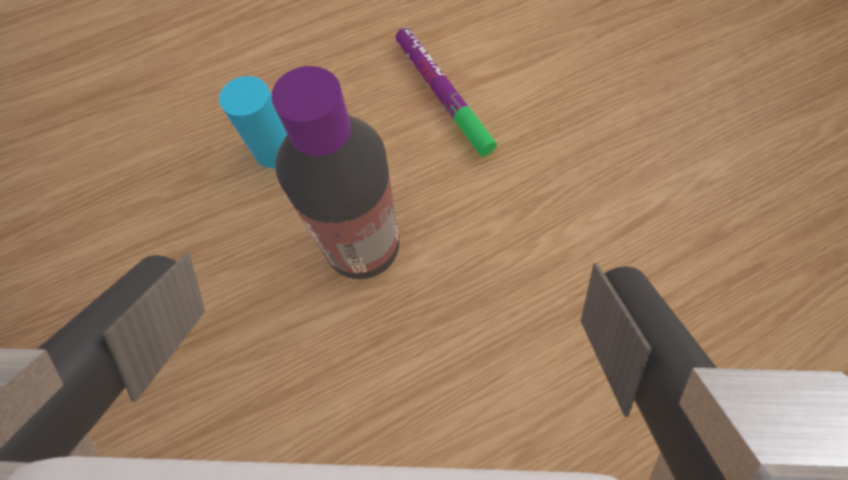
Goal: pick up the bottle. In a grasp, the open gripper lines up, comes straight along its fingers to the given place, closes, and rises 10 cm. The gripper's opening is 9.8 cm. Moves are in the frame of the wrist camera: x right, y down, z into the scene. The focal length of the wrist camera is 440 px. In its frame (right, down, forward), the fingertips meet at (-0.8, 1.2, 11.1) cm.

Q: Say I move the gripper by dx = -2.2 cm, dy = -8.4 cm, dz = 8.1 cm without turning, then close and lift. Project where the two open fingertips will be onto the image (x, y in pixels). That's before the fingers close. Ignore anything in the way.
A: (242, 72) and (465, 75)

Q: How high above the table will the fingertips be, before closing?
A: 15.3 cm

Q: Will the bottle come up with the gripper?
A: Yes

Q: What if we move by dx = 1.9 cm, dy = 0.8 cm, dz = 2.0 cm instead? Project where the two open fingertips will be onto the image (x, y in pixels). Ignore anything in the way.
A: (295, 302) and (625, 311)

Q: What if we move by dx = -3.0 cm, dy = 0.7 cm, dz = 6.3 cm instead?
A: (204, 286) and (451, 292)

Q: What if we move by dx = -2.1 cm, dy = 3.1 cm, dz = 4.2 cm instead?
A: (199, 359) and (480, 367)

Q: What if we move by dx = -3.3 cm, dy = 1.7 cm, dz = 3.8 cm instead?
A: (158, 322) and (446, 330)
